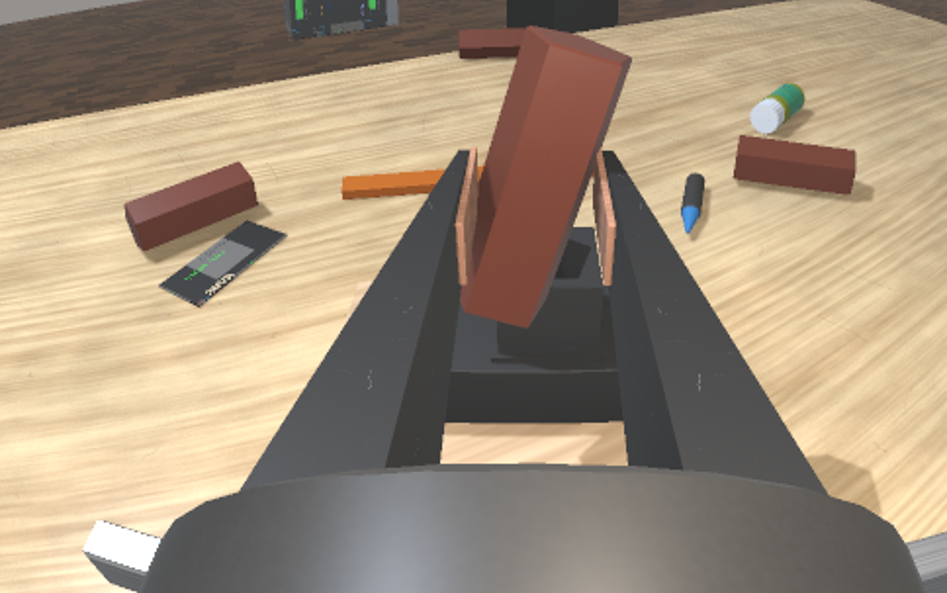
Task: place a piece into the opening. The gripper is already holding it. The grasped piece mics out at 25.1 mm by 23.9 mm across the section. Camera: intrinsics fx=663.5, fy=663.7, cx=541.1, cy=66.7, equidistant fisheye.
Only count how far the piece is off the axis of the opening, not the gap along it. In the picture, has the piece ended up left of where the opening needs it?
Yes
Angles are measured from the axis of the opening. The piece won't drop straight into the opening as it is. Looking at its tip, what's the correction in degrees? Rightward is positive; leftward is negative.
+17°
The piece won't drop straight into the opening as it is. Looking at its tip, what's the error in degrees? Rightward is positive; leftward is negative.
-17°
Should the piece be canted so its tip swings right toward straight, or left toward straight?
Right
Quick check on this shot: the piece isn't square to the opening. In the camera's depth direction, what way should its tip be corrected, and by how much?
Away from the camera, 7°
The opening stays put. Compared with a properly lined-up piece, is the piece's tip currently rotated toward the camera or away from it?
The tip is rotated 7° toward the camera.
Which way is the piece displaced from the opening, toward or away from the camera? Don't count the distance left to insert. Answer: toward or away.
toward
